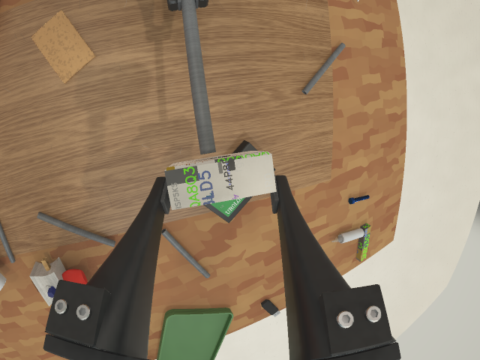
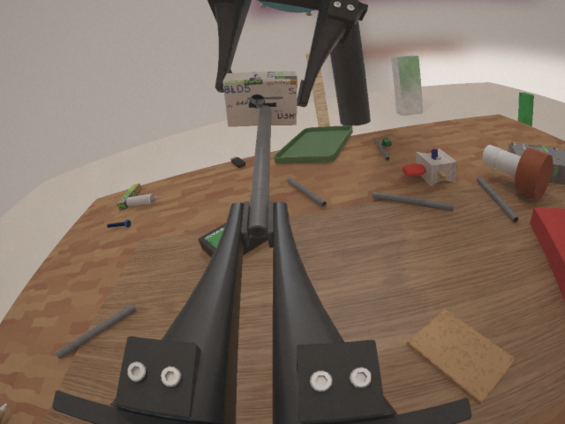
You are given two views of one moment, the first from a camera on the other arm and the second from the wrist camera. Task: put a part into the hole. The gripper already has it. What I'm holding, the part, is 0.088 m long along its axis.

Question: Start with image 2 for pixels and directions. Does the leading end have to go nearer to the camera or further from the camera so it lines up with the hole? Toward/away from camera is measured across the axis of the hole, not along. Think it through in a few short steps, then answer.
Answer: Image 2: leading end at [265, 110], hole at [257, 101]
Image 1: leading end at [208, 153], hole at [220, 157]
Let g be the gap along the axis, d the offset away from image 2's camera, and s the offset to the right in image 2
s ≈ 5.3 mm
In image 2 it looks 4.7 mm out along the axis: 0.39 g + 0.92 d - 0.04 s = 4.7
In image 1 it looks 2.5 mm out along the axis: 1.0 g + 0.05 d = 2.5
Solving: g = 2.3 mm, d = 4.4 mm
Answer: nearer

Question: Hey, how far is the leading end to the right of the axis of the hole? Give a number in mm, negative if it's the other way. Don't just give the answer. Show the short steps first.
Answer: Leading end at [265, 110], hole at [257, 101]
Gap along the axis ≈ 2.2 mm
Pushed straight in, it lands at [265, 109]
Its miss has a component of 9.4 px to the right
Scale that way ≈ 1.76 px/mm
Offset = 9.4 / 1.76 = 5.3 mm
Answer: 5.3

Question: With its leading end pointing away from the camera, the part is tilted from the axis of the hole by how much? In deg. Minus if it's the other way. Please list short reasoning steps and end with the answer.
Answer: Leading end at [265, 110]
50 mm back along its center line: [261, 163]
If it were straight, that would be at [261, 159]
The difference has a component of 4.2 px further from the camera
At about 1.93 px/mm, that's 4.2 / 1.93 = 2.2 mm
Its tail end leans asin(2.2 / 50) = 3° that way, so its leading end points nearer to the camera
Answer: -3
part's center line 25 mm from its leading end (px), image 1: [200, 98]
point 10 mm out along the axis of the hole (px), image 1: [217, 133]
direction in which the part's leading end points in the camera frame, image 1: [0.15, 0.98, 0.11]
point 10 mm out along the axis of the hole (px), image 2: [256, 108]
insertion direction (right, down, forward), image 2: [-0.01, -0.69, 0.72]
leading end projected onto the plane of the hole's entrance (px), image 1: [209, 158]

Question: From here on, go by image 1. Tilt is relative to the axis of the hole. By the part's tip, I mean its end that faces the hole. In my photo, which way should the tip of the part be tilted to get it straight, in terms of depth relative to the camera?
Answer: Away from the camera

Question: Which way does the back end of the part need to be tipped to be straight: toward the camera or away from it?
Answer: The back end needs to be tipped toward the camera.
